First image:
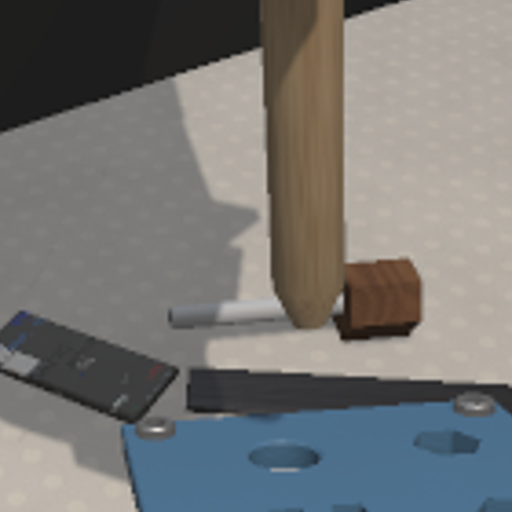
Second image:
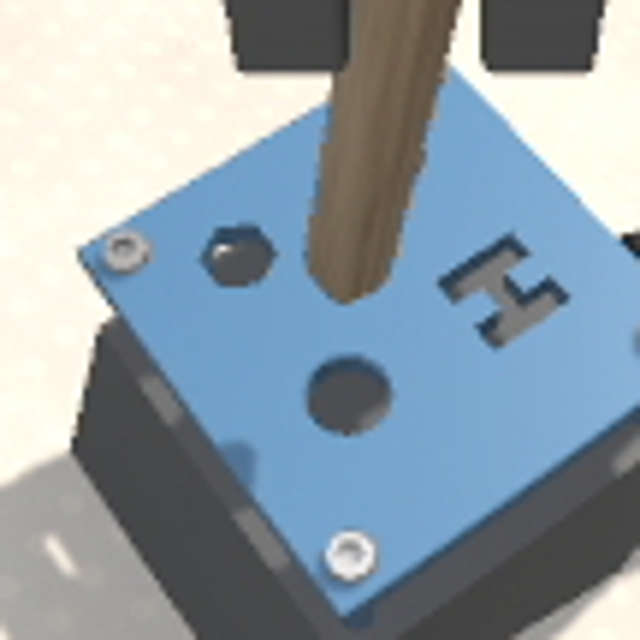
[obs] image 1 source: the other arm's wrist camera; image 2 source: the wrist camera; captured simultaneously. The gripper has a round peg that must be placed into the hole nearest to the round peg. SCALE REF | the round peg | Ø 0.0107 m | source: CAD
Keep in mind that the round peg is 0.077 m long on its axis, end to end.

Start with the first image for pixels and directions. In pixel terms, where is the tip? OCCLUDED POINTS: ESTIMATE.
(309, 323)
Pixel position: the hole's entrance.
(284, 454)
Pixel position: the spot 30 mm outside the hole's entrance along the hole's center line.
(287, 271)
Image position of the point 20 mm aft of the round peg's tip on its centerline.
(306, 194)
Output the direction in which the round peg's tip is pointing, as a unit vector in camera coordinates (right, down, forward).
[0.12, 0.85, 0.51]
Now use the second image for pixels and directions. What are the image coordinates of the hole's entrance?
(346, 394)
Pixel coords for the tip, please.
(342, 285)
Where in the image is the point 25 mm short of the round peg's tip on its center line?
(367, 169)
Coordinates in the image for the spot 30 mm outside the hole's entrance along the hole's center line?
(336, 282)
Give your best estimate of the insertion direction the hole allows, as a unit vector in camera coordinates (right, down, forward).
[0.00, 0.57, 0.82]
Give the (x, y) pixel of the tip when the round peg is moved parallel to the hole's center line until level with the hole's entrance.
(349, 368)
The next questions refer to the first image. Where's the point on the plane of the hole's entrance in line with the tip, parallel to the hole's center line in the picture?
(305, 459)
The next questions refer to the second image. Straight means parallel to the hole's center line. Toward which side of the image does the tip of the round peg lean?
Left
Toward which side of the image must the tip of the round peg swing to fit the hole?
Right
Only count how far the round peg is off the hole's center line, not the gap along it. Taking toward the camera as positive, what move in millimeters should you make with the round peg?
4 mm
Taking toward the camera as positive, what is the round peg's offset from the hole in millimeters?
-4 mm
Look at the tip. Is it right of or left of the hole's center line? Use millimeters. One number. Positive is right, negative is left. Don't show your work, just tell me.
1
